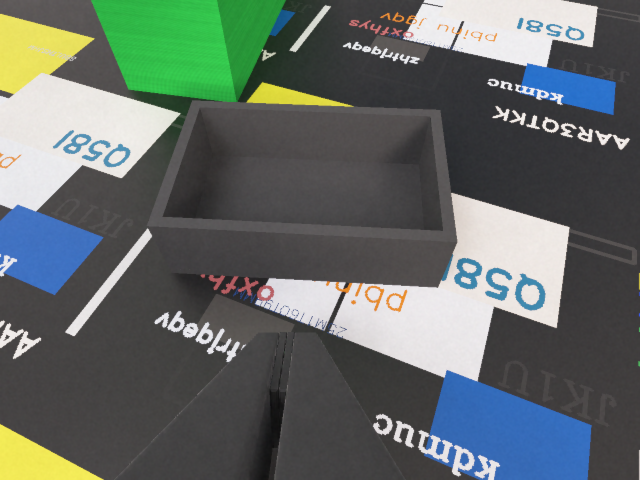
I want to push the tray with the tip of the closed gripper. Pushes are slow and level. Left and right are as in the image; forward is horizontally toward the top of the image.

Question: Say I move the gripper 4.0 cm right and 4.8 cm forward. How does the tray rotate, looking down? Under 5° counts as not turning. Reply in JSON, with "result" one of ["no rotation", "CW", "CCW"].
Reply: {"result": "CCW"}

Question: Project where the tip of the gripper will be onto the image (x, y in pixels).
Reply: [409, 219]

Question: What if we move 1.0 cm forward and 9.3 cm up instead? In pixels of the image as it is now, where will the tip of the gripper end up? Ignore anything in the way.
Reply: [240, 4]
